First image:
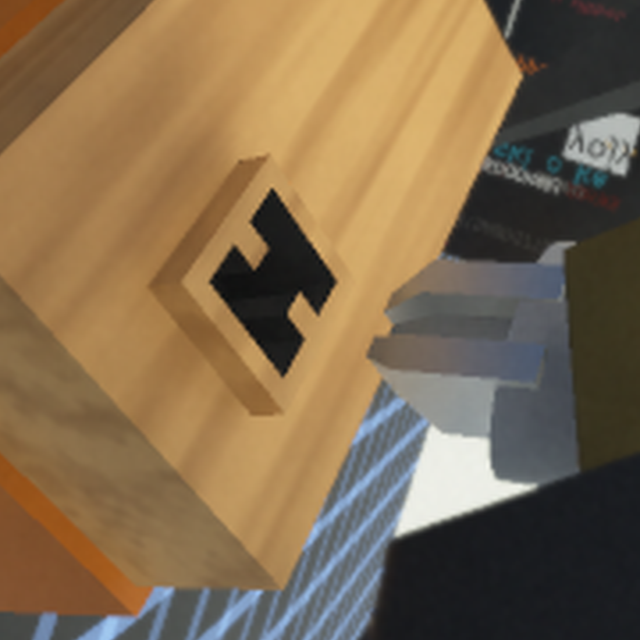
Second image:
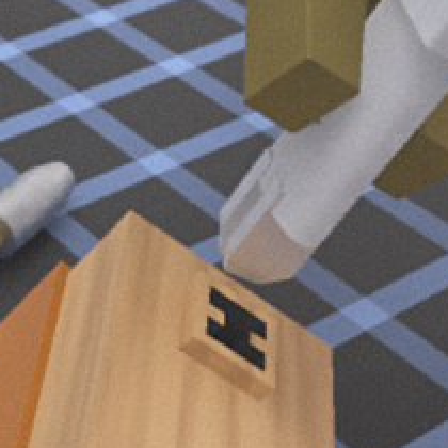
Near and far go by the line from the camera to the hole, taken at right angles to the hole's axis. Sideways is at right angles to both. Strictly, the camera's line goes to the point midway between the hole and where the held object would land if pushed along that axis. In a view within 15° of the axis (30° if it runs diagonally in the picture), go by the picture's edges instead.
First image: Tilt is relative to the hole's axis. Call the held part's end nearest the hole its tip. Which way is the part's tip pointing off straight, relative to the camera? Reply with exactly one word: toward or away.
toward

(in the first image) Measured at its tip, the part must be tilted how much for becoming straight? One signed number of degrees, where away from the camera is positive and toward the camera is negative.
+2.8°

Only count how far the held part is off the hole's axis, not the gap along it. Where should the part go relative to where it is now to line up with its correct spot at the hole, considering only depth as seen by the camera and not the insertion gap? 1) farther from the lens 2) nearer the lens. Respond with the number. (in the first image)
2

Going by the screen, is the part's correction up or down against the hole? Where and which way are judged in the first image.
The correction is up on the screen.

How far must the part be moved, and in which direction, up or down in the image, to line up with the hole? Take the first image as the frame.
6 mm up

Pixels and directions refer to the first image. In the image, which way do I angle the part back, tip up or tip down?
Tip down

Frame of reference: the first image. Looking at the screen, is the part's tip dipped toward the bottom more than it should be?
No

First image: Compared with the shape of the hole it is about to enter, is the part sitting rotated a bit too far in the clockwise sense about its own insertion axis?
No

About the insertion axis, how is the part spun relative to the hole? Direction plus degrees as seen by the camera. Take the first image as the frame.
CCW 10.4°

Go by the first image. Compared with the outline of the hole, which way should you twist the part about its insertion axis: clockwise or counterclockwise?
Twist it clockwise.
